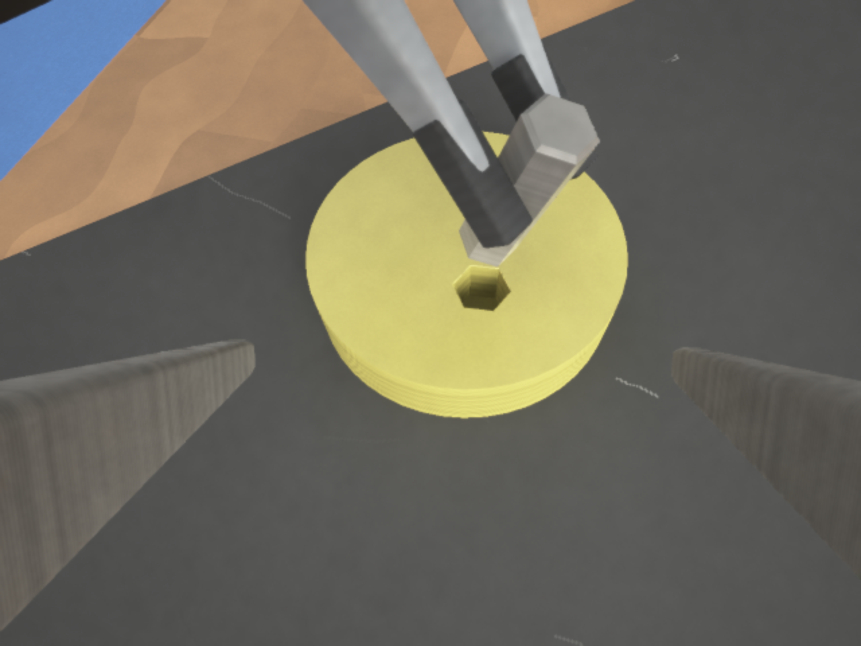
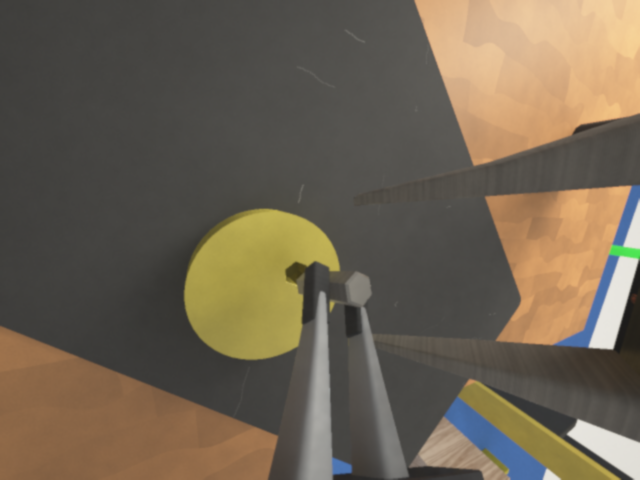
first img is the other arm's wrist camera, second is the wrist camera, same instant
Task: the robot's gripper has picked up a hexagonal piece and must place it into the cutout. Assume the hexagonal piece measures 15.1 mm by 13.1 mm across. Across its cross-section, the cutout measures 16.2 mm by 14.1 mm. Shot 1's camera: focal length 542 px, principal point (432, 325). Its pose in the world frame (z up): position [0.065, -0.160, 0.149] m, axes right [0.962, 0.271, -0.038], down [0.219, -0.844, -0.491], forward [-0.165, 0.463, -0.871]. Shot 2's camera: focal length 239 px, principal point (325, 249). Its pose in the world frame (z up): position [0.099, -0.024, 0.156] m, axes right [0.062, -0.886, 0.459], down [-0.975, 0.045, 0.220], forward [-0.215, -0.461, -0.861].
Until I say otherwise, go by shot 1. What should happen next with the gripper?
Tilt the hexagonal piece's back end 15° left and 9° away from the camera, pivoting on its tip. Roll it 2° counterclockwise, as seen from its back end. Move the hexagonal piece 1.0 mm toward the camera. Then guide it straight in.
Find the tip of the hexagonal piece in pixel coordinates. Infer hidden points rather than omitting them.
(486, 241)
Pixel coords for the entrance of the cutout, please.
(481, 287)
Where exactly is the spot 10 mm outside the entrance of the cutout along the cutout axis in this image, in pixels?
(483, 266)
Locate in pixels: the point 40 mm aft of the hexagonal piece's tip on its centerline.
(552, 141)
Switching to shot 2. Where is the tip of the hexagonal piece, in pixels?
(307, 284)
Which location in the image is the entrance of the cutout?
(296, 273)
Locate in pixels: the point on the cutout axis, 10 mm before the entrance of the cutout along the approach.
(302, 278)
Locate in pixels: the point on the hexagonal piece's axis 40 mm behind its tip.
(353, 288)
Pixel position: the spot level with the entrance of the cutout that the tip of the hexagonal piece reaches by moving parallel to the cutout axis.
(295, 273)
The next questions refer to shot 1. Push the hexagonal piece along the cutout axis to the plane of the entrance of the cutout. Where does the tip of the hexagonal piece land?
(483, 284)
